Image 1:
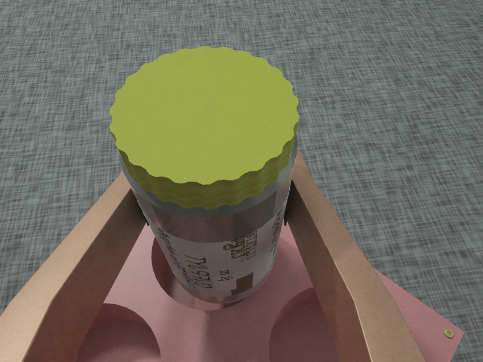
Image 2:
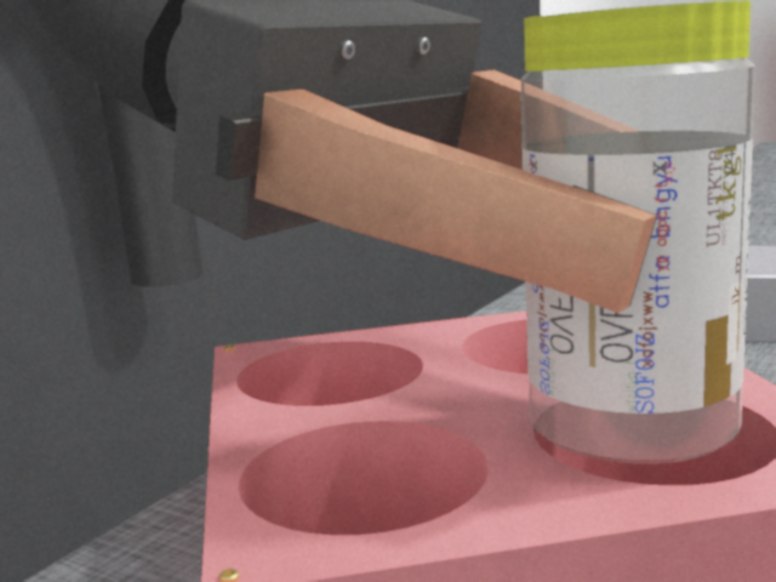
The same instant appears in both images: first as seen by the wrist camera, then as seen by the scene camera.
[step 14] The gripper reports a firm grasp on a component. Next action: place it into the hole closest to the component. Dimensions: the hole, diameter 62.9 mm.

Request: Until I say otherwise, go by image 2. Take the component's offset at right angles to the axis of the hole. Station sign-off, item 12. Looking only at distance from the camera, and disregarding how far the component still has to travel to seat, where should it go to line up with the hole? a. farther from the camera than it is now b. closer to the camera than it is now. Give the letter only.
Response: a
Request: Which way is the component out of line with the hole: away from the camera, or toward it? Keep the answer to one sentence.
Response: It is out of line toward the camera.
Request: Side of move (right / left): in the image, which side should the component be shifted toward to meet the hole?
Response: Right
